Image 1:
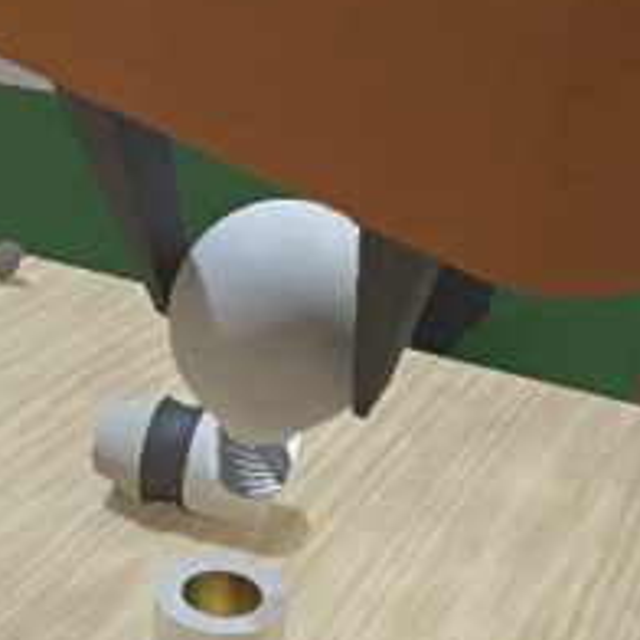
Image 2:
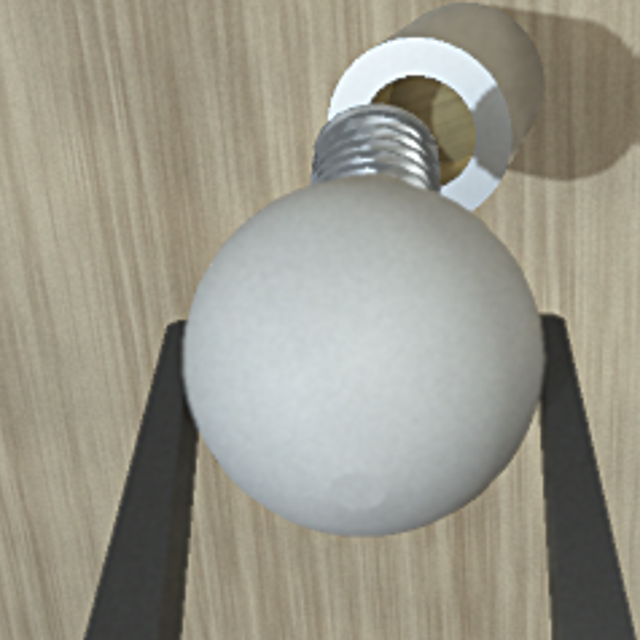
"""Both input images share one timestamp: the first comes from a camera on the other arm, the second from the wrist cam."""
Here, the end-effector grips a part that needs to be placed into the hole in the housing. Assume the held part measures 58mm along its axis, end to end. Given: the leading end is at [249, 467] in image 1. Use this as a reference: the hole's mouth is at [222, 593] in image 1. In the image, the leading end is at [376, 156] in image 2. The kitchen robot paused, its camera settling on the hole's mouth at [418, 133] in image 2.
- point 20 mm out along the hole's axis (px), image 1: [231, 514]
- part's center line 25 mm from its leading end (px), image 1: [267, 379]
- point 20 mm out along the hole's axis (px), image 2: [387, 167]
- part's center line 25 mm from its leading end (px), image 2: [370, 274]
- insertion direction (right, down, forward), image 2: [0.21, -0.40, 0.89]
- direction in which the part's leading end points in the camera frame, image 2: [0.00, -0.67, 0.74]
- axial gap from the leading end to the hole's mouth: 29.4 mm
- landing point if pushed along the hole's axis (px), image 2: [424, 108]
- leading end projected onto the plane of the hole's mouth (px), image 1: [235, 586]

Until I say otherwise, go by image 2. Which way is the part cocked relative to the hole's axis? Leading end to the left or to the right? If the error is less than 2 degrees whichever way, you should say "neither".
left

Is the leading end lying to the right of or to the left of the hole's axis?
right

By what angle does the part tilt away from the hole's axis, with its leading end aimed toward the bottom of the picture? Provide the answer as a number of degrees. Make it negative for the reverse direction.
-18

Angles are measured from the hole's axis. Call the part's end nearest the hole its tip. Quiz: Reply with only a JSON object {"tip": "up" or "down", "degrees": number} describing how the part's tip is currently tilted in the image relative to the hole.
{"tip": "up", "degrees": 18}

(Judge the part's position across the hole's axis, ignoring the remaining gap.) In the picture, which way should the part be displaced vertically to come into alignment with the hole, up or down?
Down

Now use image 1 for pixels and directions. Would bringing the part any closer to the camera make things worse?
No

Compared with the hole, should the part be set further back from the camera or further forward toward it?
Further forward
